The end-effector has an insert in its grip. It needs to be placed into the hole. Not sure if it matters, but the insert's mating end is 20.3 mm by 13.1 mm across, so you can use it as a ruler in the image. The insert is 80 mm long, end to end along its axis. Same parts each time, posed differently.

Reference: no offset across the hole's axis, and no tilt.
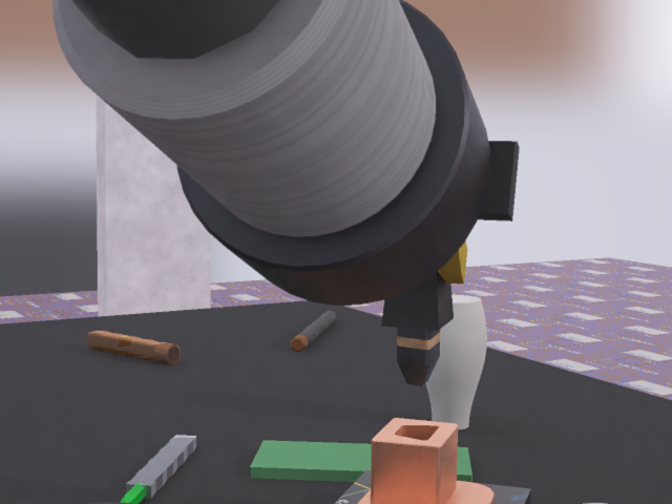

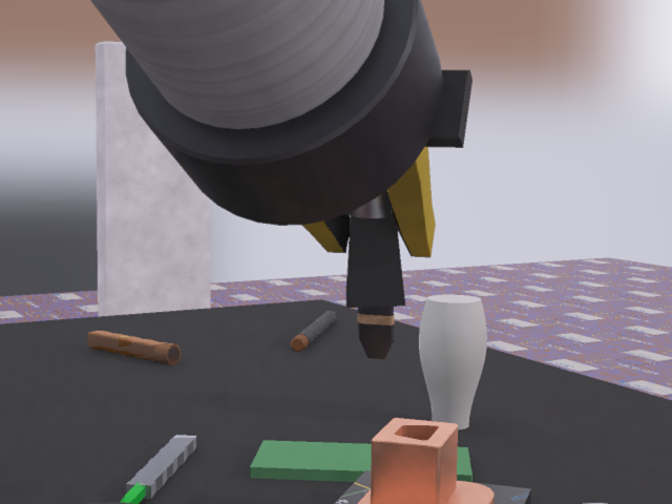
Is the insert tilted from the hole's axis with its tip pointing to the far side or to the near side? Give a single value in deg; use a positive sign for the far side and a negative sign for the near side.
8
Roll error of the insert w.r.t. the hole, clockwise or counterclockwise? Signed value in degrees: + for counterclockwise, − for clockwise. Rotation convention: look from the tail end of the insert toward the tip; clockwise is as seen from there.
17
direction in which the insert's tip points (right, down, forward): [0.03, 0.97, 0.24]
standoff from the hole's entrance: 28.3 mm
